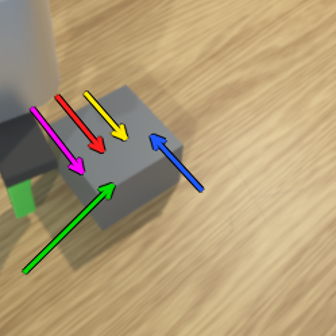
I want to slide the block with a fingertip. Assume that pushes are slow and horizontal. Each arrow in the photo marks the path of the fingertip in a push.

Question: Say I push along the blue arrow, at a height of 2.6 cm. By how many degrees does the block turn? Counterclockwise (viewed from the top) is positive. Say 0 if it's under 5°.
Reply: 28
